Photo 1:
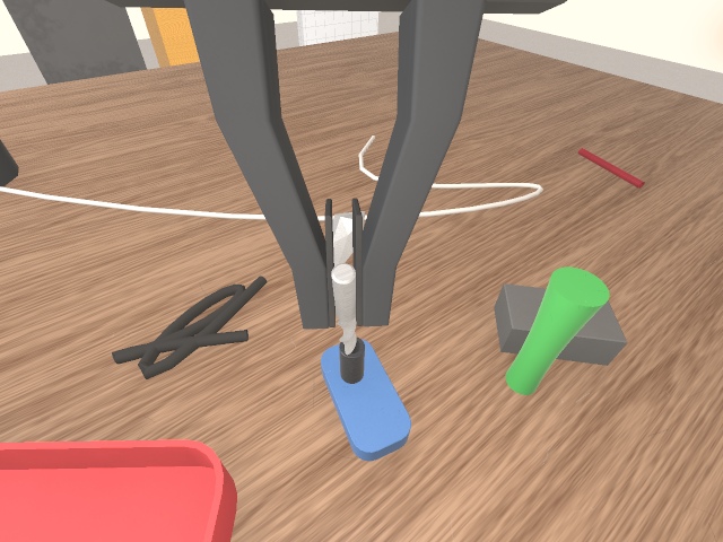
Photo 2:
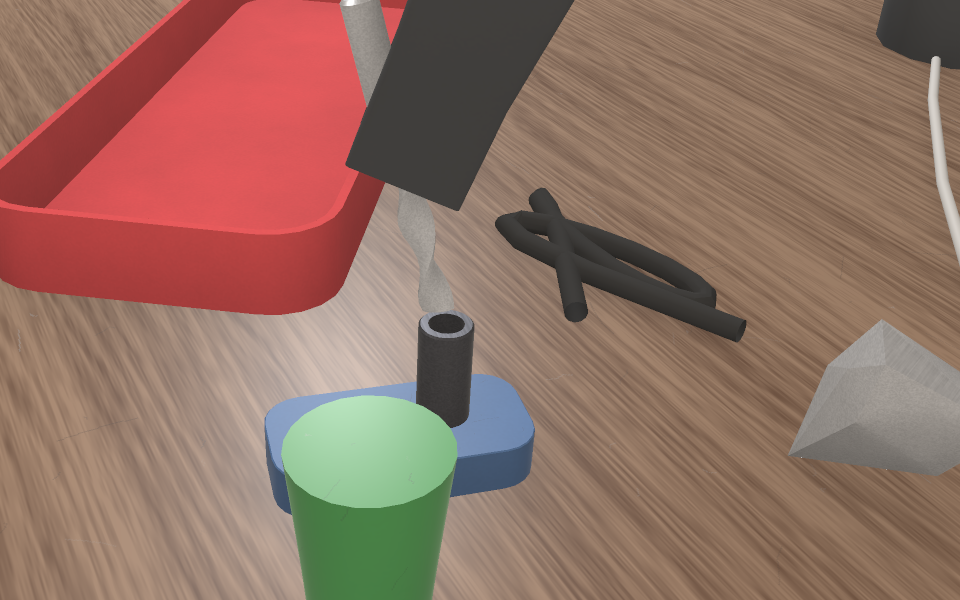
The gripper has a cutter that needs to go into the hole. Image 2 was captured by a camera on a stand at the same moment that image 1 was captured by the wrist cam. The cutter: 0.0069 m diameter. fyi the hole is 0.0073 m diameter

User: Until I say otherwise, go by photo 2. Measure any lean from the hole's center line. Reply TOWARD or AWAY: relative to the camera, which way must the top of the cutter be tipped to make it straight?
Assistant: TOWARD
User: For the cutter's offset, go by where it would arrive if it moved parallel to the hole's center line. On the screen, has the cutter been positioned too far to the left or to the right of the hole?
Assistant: It has been positioned too far to the left.
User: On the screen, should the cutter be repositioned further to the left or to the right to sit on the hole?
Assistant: It should be repositioned further to the right.
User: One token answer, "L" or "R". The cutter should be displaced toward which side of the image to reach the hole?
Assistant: R
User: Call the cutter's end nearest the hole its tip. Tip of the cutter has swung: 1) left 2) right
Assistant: 2
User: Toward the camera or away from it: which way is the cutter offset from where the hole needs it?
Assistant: Away
